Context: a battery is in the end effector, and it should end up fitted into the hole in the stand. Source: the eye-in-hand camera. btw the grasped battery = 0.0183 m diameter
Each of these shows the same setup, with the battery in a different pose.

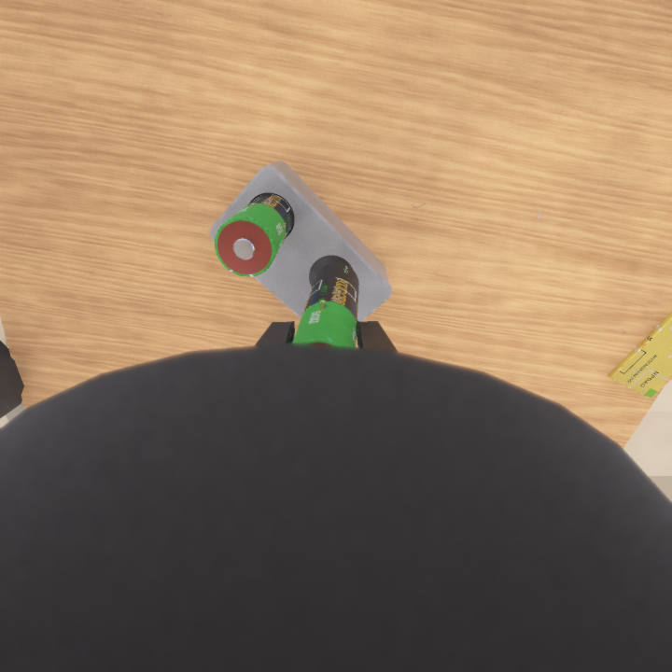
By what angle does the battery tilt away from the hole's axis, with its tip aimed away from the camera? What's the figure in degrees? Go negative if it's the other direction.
0
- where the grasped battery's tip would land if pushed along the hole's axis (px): (337, 275)

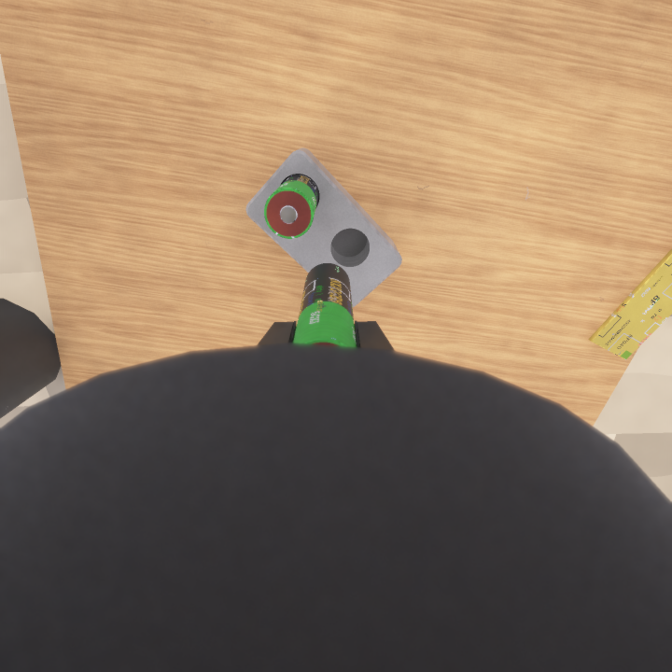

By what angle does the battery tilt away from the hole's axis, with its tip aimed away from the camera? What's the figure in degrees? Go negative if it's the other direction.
0
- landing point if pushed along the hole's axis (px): (328, 254)

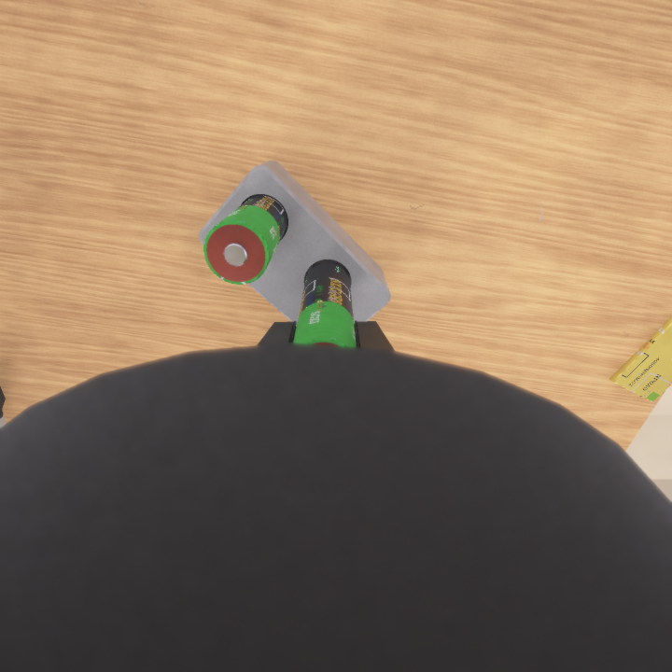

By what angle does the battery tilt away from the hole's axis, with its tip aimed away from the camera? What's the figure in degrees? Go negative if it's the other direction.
0
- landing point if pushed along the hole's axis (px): (327, 282)

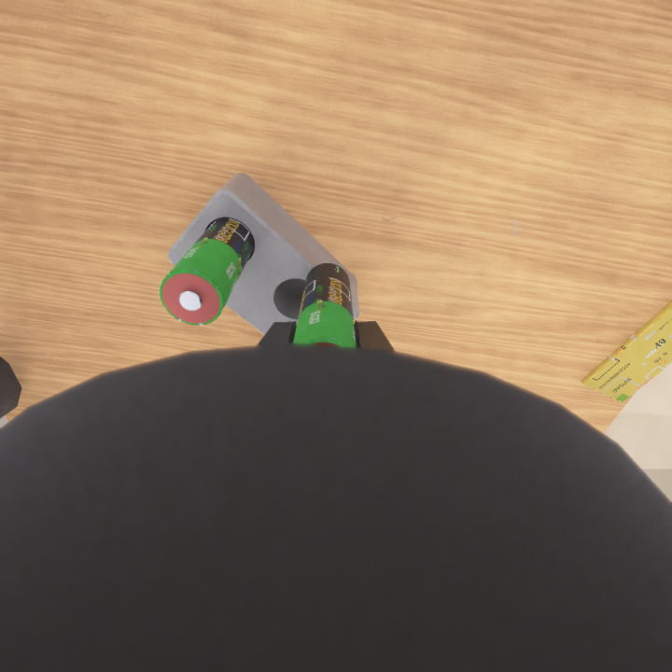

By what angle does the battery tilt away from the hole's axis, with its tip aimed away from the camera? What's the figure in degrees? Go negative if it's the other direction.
6
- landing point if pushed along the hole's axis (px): (327, 283)

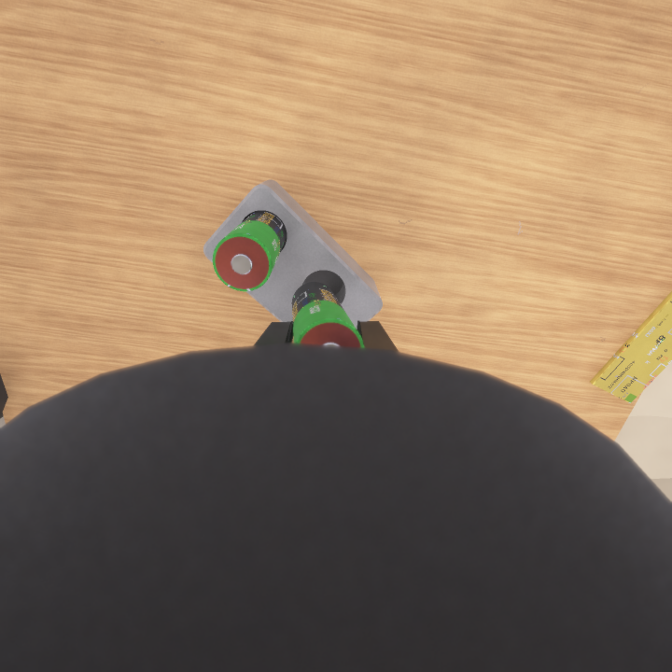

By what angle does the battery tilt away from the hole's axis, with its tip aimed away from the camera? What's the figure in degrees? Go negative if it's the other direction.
9
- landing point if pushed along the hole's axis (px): (314, 293)

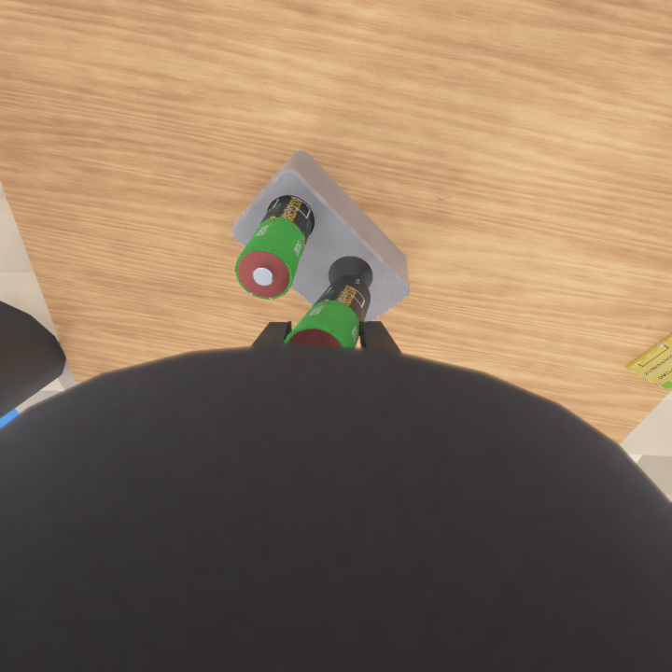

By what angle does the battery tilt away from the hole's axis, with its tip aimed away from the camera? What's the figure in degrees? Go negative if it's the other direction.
17
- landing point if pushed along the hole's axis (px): (350, 280)

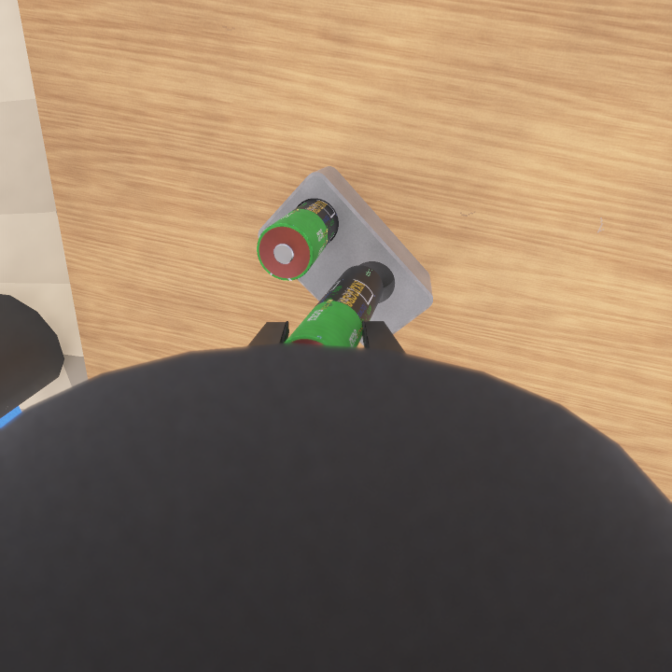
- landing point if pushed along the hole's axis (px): (364, 277)

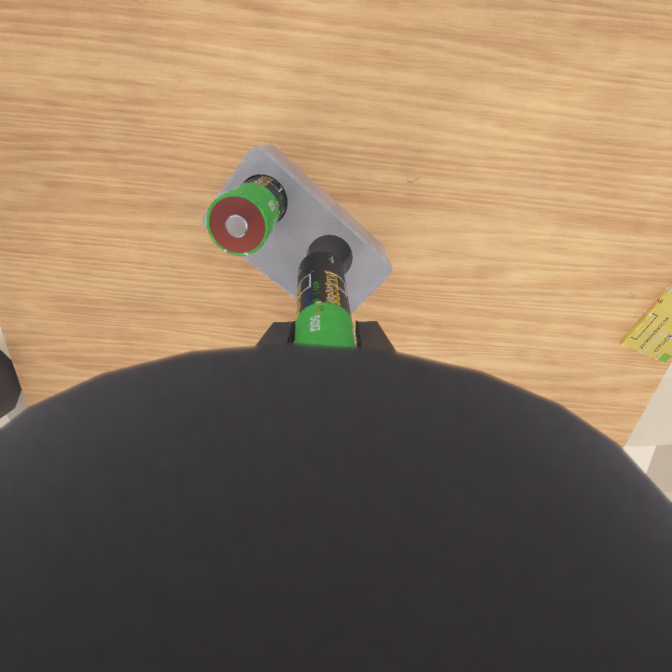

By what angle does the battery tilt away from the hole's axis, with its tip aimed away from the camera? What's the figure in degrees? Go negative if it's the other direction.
-7
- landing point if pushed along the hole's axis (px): (321, 263)
